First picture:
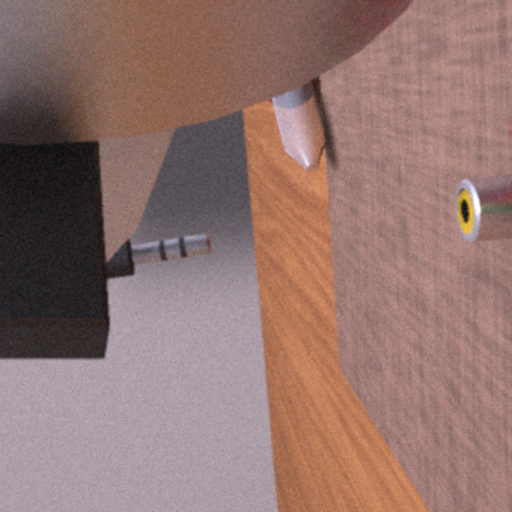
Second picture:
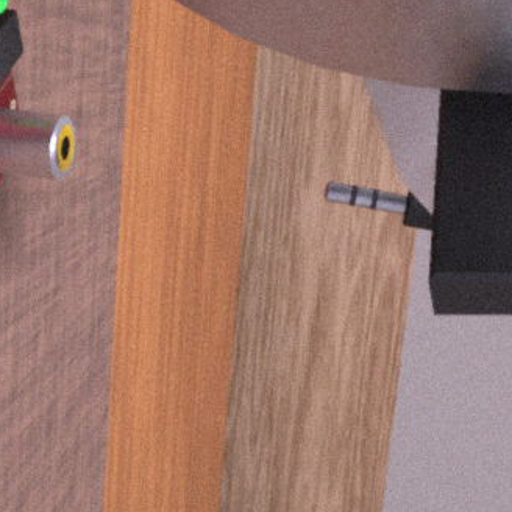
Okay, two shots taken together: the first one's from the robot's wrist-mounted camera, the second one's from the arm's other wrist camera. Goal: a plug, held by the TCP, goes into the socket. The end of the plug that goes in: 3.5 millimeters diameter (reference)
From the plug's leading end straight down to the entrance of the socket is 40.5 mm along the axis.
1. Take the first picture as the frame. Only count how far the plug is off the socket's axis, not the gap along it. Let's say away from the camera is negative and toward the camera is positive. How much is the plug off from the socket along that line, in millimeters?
-2.4 mm
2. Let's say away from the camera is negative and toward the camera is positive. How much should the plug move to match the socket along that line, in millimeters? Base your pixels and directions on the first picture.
+2.4 mm
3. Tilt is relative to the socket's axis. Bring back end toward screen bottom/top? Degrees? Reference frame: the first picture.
Toward screen top, 2.6°
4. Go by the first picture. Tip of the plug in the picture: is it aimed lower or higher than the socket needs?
higher
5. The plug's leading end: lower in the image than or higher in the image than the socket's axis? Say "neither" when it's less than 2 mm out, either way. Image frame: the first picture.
neither
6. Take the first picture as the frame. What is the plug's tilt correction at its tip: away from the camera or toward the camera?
The tip needs 5.4° away from the camera.
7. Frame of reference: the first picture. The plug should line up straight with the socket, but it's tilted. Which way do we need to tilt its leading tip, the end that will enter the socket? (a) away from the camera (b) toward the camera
a
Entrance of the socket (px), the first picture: [465, 211]
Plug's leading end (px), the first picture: [210, 243]
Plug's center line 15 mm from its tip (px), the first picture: [125, 256]
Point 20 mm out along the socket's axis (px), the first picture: [336, 225]
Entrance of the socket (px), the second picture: [65, 148]
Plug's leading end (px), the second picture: [325, 190]
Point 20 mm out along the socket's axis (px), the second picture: [197, 163]
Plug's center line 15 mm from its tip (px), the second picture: [413, 206]
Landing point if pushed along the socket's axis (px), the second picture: [67, 160]
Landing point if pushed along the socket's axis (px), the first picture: [460, 215]
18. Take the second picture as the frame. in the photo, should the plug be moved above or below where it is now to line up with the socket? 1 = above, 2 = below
1
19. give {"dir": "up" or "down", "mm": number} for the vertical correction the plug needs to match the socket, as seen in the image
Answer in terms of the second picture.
{"dir": "up", "mm": 2.0}
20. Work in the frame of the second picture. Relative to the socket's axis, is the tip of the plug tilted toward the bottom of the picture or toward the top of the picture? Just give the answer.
Up
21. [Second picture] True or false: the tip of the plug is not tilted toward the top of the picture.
False
